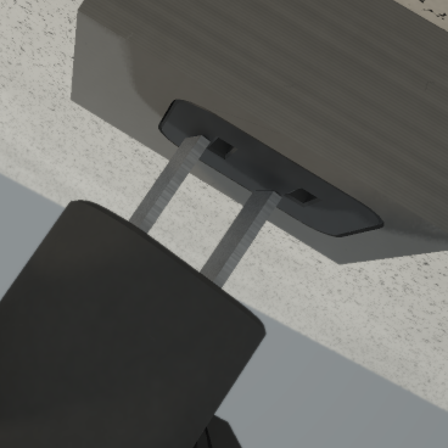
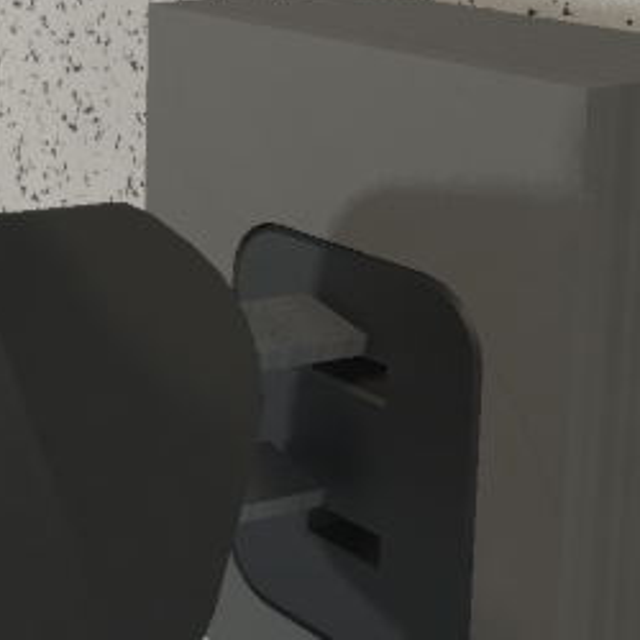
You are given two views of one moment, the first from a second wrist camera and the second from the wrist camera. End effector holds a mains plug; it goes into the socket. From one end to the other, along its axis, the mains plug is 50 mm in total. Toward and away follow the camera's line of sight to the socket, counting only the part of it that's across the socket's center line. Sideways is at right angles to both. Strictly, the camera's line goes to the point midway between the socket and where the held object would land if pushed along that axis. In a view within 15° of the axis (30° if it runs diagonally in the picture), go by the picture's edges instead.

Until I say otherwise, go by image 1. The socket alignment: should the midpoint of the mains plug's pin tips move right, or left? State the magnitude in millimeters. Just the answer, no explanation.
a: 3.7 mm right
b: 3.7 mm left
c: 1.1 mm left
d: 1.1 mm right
a

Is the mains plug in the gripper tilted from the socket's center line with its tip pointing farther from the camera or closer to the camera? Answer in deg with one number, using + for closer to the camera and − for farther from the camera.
-1

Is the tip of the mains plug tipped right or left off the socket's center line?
Right

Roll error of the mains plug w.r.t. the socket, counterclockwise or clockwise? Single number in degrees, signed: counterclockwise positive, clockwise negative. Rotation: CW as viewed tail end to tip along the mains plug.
-14

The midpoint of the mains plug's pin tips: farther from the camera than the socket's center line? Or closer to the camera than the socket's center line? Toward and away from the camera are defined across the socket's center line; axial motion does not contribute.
Farther

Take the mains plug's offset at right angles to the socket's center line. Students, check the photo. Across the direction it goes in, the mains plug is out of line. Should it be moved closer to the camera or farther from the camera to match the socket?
Closer

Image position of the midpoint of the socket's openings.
[261, 173]

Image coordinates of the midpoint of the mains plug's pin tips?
[234, 165]

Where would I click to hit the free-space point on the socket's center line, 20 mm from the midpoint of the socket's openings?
[185, 299]

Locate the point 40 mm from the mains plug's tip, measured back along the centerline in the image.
[68, 409]

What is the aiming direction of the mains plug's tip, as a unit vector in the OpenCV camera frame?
[0.57, -0.81, 0.13]

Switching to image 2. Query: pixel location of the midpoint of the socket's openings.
[341, 451]

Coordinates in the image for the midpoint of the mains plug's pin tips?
[317, 398]

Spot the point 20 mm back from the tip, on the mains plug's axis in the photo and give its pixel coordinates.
[95, 437]

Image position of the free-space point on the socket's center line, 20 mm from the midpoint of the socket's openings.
[117, 509]

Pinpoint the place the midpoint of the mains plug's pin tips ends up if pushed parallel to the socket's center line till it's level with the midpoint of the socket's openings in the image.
[323, 397]

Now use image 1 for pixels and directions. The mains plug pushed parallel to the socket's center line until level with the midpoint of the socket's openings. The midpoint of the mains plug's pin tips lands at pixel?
[235, 162]

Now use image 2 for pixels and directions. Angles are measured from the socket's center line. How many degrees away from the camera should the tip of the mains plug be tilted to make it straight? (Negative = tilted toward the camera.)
-2°

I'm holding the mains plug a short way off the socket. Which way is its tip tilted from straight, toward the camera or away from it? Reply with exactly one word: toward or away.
away

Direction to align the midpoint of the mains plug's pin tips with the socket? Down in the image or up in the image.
Down

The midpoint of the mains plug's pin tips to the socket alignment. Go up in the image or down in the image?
Down
